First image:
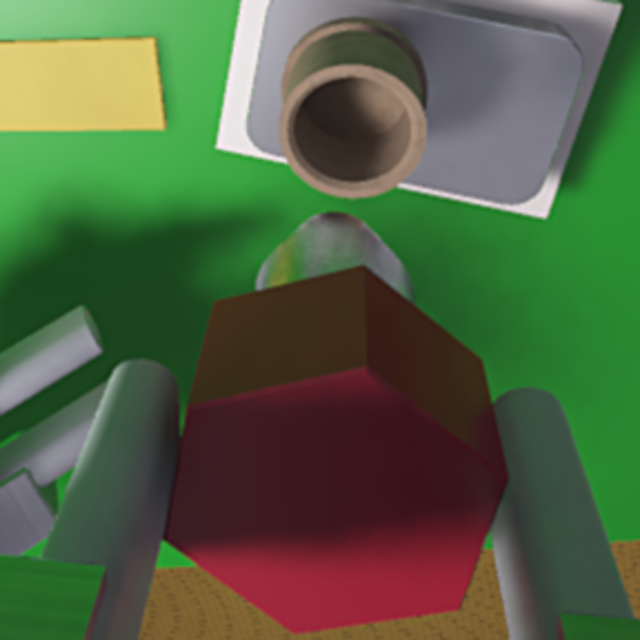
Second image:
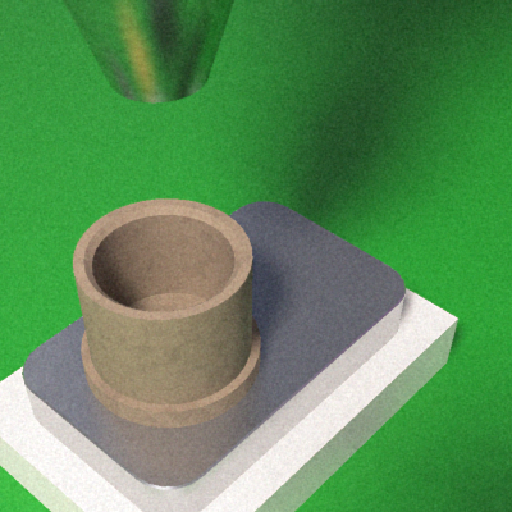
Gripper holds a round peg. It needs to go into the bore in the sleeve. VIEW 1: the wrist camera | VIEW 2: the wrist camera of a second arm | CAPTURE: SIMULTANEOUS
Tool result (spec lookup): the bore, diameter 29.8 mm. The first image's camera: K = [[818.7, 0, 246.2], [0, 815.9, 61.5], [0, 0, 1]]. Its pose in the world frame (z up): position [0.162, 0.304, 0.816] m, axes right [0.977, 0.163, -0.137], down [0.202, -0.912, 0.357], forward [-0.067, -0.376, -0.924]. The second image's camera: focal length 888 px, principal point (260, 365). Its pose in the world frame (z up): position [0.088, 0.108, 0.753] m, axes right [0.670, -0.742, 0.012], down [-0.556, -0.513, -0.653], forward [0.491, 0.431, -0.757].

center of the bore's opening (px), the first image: (351, 133)
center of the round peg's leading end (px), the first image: (335, 247)
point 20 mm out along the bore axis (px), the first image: (350, 171)
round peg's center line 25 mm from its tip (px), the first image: (333, 324)
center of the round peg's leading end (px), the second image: (158, 76)
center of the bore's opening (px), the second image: (163, 255)
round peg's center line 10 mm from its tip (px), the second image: (153, 18)
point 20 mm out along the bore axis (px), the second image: (155, 177)
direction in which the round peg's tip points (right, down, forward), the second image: [0.00, 0.68, 0.73]
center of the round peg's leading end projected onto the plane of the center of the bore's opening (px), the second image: (174, 270)
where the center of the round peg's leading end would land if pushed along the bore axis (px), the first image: (341, 149)
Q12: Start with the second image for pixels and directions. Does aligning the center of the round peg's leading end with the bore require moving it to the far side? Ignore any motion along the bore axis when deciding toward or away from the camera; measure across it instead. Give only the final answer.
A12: yes
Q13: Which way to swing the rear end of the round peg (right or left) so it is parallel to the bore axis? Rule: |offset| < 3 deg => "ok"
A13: ok
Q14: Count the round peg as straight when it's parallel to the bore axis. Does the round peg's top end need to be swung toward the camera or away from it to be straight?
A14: The top end needs to be swung toward the camera.
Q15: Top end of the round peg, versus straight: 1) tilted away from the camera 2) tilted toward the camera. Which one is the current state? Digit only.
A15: 1
